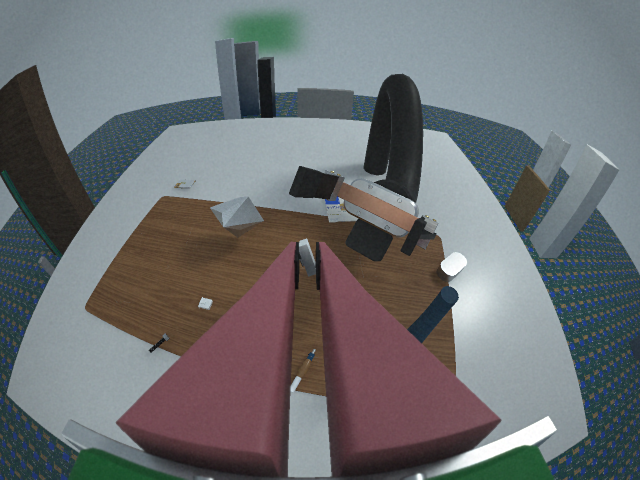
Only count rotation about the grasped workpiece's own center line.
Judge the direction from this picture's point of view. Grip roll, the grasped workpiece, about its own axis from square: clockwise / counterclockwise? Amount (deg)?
counterclockwise, 19°
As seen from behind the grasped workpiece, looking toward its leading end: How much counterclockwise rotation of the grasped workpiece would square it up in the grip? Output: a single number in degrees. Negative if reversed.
-19
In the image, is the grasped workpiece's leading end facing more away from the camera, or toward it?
away
